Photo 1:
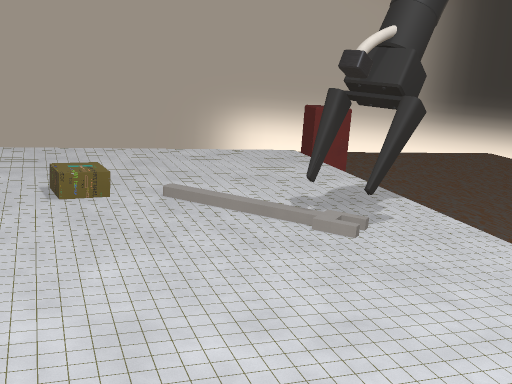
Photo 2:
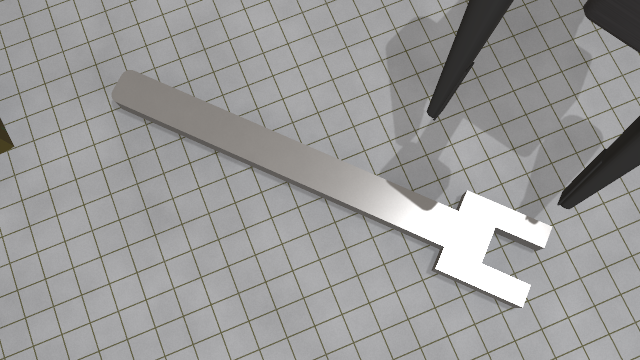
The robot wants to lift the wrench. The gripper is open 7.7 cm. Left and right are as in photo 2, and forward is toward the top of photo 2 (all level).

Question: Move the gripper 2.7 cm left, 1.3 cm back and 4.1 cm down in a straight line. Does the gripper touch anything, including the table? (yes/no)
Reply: yes
